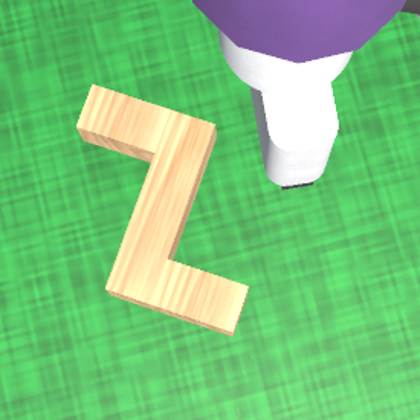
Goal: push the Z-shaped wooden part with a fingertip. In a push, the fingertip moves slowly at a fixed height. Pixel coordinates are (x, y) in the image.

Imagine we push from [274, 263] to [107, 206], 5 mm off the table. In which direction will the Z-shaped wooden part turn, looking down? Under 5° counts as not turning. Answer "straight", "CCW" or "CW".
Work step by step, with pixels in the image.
In the image, it goes mostly left.
The center of mass is at [162, 210].
The push's line passes below the center of mass.
Pushing left, below the center of mass, turns it clockwise.
Answer: CW
